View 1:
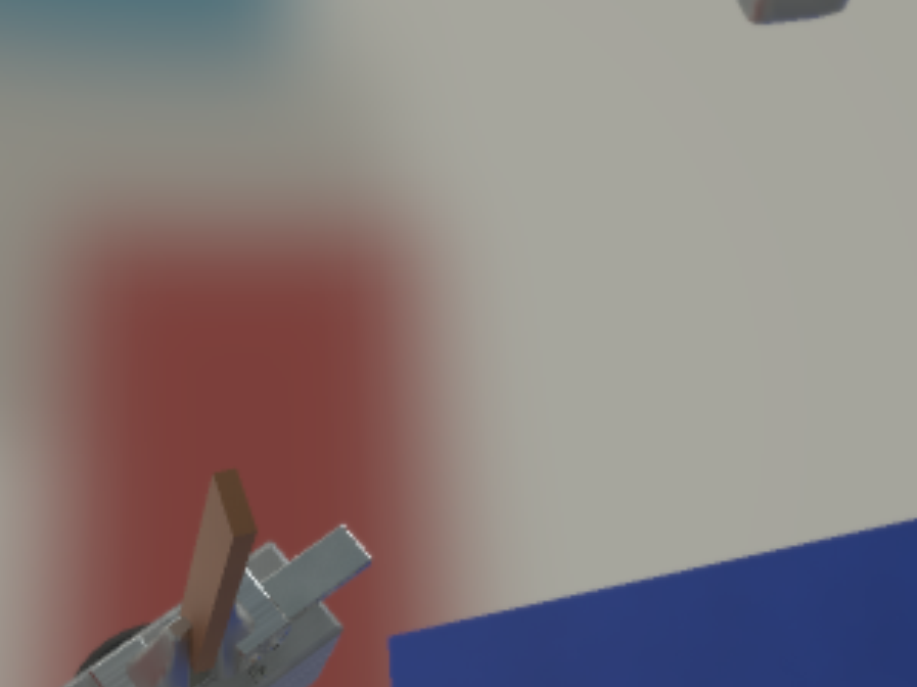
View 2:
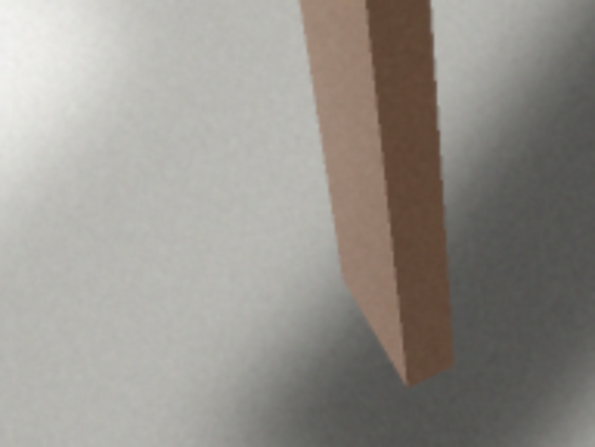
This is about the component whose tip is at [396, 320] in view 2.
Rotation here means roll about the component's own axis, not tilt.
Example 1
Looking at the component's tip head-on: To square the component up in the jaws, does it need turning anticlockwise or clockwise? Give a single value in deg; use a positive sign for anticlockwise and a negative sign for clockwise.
21
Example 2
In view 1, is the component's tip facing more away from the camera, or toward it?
Toward
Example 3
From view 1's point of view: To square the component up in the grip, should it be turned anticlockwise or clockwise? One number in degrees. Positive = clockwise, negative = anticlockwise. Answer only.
-21
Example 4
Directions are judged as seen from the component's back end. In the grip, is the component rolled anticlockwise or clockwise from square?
Anticlockwise
